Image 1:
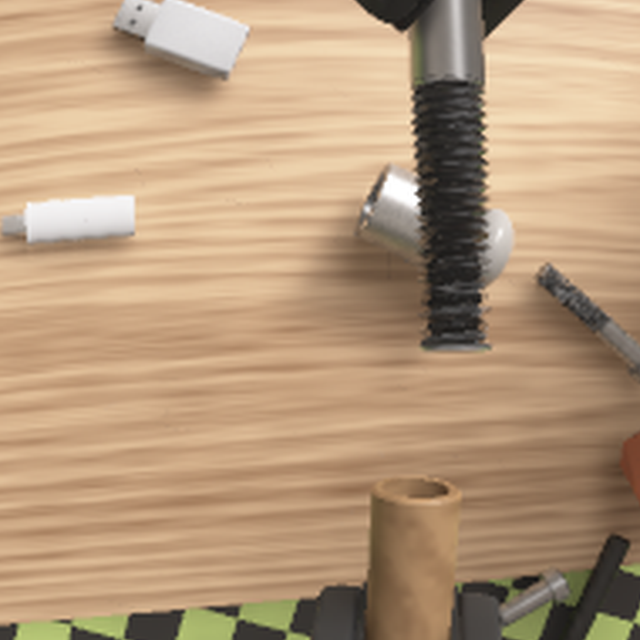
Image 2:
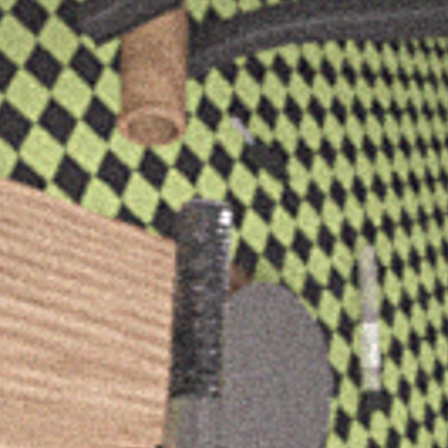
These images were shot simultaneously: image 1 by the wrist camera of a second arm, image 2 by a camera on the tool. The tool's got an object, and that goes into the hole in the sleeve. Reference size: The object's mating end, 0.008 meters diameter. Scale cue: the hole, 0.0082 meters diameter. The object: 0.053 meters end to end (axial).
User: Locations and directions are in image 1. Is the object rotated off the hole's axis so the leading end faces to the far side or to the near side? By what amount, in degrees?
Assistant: near side, 5°
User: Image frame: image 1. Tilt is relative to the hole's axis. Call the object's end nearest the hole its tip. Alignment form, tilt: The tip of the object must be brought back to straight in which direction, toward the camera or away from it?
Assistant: The tip must be brought back 5° away from the camera.
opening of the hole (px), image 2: (152, 130)
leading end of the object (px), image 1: (455, 350)
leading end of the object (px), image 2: (205, 208)
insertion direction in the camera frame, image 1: [-0.03, 0.94, 0.35]
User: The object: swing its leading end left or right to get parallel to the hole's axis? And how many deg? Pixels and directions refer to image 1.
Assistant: left, 4°
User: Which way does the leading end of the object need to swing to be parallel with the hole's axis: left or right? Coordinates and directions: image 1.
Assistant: left
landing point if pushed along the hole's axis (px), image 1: (444, 519)
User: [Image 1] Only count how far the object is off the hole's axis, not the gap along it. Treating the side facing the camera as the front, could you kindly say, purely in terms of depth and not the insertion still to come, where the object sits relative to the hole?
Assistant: In front of it
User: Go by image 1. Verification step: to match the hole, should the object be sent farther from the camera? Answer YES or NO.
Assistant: YES
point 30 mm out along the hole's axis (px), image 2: (148, 305)
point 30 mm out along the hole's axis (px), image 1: (428, 235)
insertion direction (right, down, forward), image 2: [0.02, -0.97, 0.25]
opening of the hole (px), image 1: (416, 488)
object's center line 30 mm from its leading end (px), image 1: (447, 66)
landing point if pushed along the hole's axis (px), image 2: (204, 100)
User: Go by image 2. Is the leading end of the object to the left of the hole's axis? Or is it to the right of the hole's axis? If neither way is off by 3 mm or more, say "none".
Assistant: right
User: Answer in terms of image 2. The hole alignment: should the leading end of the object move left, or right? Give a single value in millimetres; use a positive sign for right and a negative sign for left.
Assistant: -7.9
